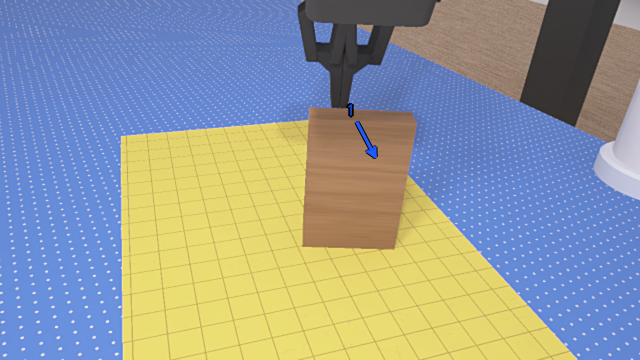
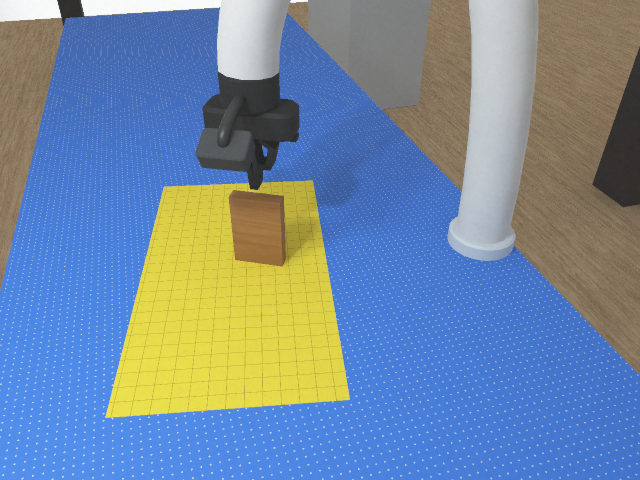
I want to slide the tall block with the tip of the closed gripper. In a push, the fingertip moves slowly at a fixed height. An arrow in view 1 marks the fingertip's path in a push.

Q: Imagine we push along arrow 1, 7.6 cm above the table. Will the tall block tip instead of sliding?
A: Yes

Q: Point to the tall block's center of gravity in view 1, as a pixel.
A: [354, 182]
